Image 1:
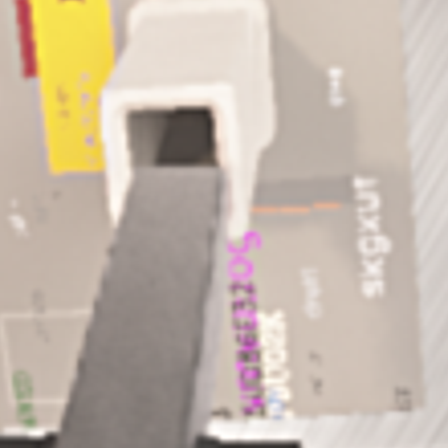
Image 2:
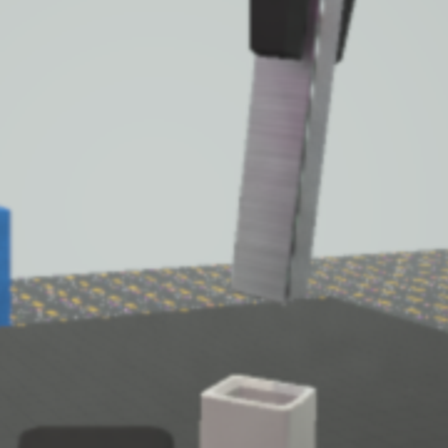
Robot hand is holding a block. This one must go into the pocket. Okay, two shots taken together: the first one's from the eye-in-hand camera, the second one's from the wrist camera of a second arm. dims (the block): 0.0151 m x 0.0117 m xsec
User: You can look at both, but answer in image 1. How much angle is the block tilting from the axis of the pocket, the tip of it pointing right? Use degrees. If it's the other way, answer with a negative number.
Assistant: -2
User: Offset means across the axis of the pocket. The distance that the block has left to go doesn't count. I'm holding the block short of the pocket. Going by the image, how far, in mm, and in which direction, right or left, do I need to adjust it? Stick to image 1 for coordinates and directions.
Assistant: 3.0 mm, left
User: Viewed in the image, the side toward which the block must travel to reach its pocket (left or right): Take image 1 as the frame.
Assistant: Left
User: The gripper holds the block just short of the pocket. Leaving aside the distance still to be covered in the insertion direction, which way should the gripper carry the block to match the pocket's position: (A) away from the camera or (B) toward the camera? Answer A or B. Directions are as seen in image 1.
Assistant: A
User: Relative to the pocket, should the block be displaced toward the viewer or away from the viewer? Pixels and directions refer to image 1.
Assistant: Away from the viewer
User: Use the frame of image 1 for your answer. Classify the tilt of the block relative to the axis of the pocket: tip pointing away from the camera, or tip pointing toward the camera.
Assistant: toward
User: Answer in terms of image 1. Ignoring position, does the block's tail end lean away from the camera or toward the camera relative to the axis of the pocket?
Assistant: away
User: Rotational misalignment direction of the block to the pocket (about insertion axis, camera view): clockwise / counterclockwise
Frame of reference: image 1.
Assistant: clockwise
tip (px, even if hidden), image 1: [180, 221]
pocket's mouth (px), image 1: [172, 166]
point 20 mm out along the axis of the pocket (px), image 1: [157, 215]
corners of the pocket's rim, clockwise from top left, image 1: [121, 113], [212, 107], [223, 218], [133, 223]
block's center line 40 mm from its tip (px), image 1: [148, 387]
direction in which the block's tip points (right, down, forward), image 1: [-0.02, -0.30, 0.96]
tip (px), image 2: [268, 294]
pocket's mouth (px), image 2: [259, 391]
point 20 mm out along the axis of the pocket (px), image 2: [261, 306]
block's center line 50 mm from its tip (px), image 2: [292, 78]
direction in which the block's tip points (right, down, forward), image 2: [-0.09, 0.98, 0.15]
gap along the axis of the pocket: 22.2 mm
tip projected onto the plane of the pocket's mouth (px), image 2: [265, 387]
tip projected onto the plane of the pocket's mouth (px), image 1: [195, 165]
